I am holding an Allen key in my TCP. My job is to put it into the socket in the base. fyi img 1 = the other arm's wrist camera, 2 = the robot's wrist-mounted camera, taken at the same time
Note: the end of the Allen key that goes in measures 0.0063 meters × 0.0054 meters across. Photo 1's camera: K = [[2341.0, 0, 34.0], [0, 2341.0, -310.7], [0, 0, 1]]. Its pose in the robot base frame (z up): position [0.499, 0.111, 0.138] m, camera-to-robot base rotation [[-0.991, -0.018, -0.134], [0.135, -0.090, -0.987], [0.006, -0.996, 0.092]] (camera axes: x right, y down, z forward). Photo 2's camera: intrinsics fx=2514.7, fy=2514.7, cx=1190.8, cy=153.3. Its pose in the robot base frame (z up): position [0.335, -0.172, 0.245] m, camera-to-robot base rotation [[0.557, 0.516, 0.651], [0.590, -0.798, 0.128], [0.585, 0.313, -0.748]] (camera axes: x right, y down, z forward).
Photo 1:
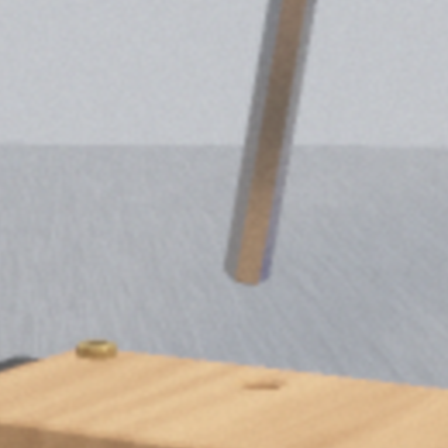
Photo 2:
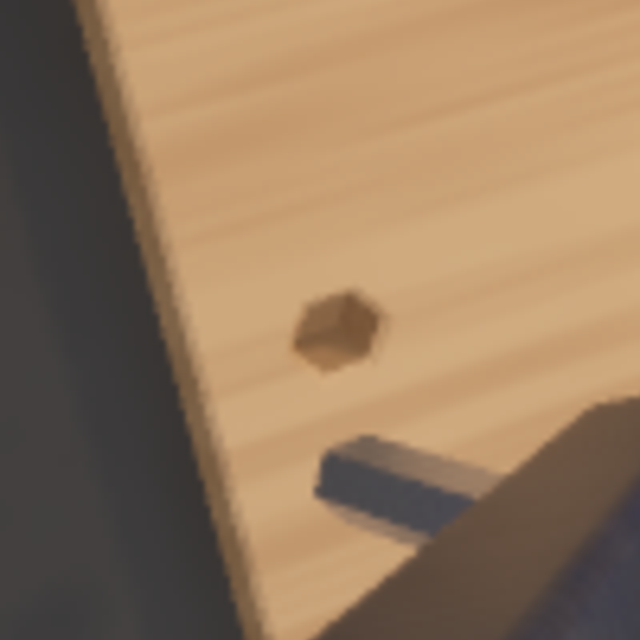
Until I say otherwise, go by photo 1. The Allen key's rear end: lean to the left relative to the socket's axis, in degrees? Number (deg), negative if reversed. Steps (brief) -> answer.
Leading end at [245, 276]
30 mm back along its center line: [281, 63]
If it were straight, that would be at [245, 50]
The difference has a component of 36.4 px to the right
At about 7.54 px/mm, that's 36.4 / 7.54 = 4.8 mm
Its rear end leans asin(4.8 / 30) = 9° that way, so its leading end points to the left
Answer: -9
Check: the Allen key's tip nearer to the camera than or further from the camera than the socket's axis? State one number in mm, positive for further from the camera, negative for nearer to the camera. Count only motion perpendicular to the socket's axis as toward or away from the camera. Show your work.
Photo 1: leading end at [245, 276], socket at [260, 383]
Photo 2: leading end at [353, 477], socket at [340, 336]
Let g be the gap along the axis, d the offset away from photo 1's camera, and s the offset to the right in photo 1
s ≈ -1.9 mm
In photo 1 it looks 13.6 mm out along the axis: 0.98 g + 0.19 d = 13.6
In photo 2 it looks -5.6 mm across the axis (right is positive): -1.0 d - 0.03 s = -5.6
Solving: g = 12.8 mm, d = 5.7 mm
Answer: 5.7
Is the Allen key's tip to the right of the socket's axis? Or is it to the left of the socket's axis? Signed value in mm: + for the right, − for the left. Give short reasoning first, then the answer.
Leading end at [245, 276], socket at [260, 383]
Gap along the axis ≈ 12.7 mm
Pushed straight in, it lands at [245, 374]
Its miss has a component of 14.4 px to the left
Scale that way ≈ 7.61 px/mm
Offset = 14.4 / 7.61 = 1.9 mm
Answer: -1.9
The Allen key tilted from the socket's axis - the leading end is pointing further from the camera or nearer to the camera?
Further
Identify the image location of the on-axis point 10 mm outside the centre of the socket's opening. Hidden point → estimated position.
[260, 305]
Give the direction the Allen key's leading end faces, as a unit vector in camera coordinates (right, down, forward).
[-0.14, 0.98, 0.16]
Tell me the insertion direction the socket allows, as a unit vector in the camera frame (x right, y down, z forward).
[-0.01, 1.00, -0.09]
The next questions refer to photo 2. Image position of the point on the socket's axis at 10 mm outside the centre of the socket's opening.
[387, 389]
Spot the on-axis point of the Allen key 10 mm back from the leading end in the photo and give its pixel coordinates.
[414, 497]
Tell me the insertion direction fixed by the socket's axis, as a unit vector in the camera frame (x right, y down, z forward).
[-0.59, -0.31, 0.75]
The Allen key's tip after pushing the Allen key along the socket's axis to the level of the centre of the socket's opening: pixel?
[294, 406]
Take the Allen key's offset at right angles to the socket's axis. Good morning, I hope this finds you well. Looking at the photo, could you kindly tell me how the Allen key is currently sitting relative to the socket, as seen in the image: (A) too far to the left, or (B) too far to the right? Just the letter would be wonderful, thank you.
A
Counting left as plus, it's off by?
3.9 mm
